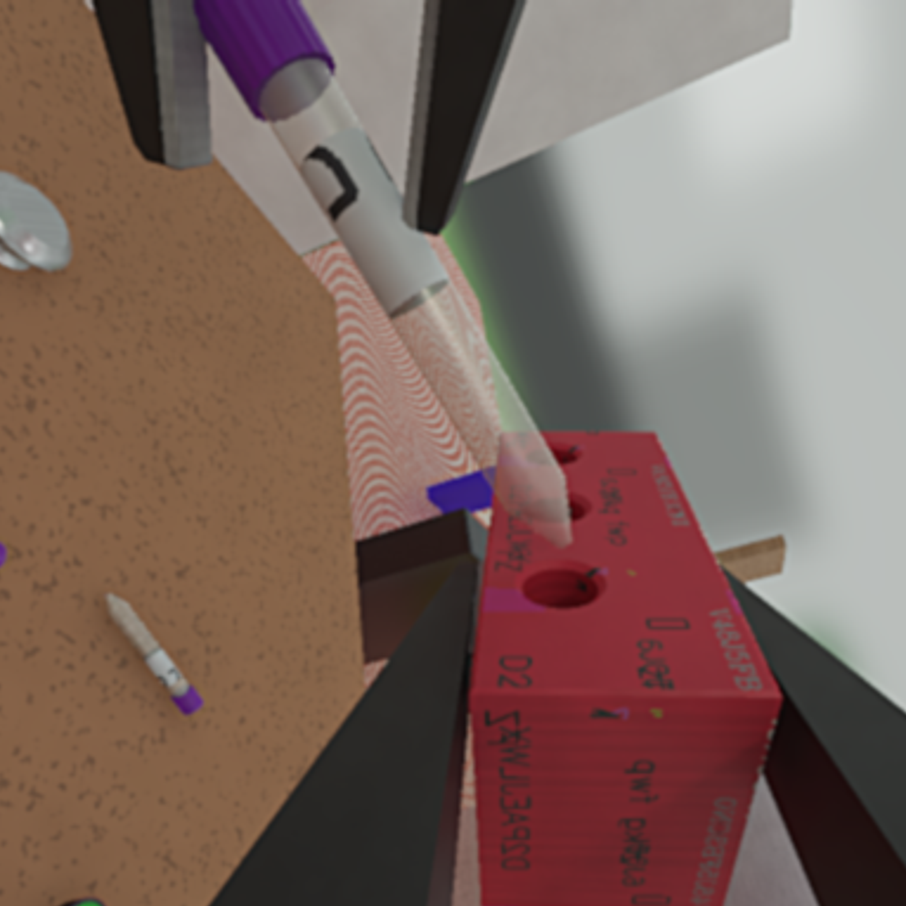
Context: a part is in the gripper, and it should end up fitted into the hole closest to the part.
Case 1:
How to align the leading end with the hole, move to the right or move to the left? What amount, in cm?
0.0 cm
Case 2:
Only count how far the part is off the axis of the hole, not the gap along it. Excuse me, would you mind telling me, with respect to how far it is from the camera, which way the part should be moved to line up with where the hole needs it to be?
Nearer the camera
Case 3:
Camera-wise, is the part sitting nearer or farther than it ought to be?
farther
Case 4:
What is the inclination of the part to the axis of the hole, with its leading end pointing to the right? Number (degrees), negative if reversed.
32
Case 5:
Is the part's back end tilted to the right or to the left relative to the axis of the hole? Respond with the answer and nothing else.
Left
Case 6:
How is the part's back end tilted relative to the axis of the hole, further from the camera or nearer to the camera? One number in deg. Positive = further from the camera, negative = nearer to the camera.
12
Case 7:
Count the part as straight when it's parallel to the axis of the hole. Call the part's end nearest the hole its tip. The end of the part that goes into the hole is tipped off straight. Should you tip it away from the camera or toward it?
away
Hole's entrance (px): (560, 582)
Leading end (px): (565, 544)
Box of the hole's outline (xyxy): [522, 562, 599, 604]
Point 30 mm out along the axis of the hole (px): (568, 375)
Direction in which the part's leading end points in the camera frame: [0.51, 0.82, 0.25]
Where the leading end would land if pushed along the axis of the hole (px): (564, 563)
